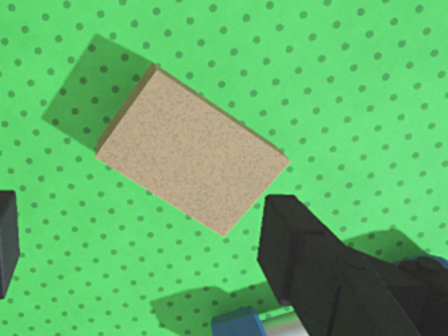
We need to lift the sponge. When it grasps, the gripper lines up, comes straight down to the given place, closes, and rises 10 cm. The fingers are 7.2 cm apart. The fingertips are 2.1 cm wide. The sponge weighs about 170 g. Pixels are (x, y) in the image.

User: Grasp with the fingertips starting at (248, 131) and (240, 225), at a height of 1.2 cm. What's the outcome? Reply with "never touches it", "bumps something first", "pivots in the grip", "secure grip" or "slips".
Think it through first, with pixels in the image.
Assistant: Way in: a finger hits the sponge at (242, 128).
Answer: bumps something first
